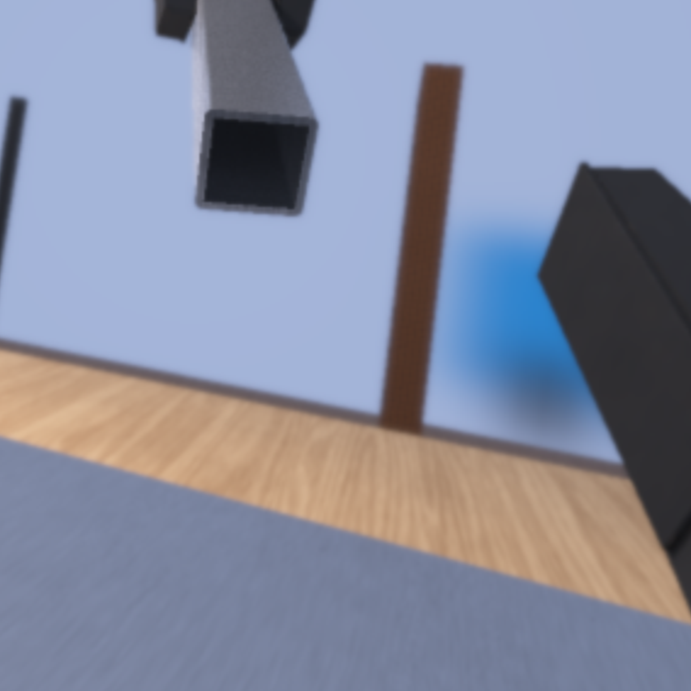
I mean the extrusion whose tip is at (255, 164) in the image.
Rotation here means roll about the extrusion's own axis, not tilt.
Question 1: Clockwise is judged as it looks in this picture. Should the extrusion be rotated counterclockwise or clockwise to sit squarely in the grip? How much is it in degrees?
6 deg clockwise
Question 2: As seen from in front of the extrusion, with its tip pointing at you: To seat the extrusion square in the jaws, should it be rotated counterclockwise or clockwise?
Clockwise
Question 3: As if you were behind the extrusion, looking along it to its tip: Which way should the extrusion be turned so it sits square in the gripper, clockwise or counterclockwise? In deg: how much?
6 deg counterclockwise
